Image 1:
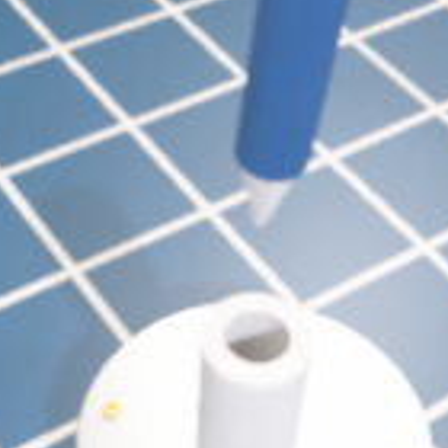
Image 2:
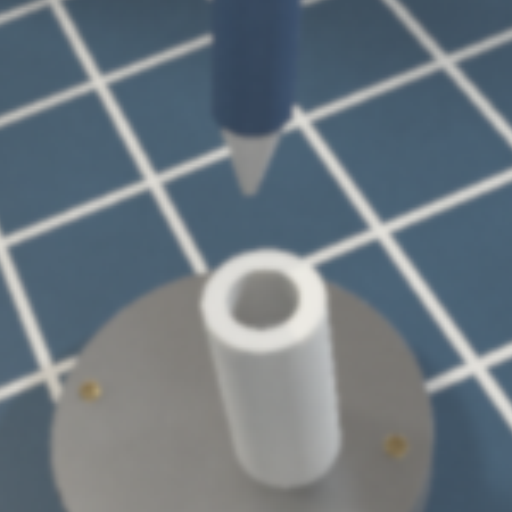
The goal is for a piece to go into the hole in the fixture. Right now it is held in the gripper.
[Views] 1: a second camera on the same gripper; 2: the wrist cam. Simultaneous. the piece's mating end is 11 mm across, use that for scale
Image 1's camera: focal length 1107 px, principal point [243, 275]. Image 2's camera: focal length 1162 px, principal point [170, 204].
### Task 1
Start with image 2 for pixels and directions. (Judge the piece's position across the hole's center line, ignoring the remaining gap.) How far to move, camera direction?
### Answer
2.7 mm away from the camera.

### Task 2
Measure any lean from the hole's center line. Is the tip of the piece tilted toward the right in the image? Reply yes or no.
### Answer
no

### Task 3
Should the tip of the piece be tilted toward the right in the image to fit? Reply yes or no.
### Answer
yes
